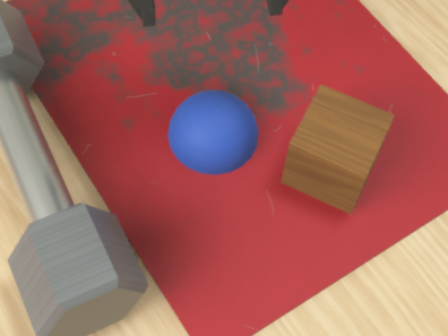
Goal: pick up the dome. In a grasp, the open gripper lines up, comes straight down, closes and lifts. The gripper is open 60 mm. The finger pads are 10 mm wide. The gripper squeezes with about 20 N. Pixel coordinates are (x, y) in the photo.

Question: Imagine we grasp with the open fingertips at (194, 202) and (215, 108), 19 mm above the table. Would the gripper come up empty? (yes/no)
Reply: yes
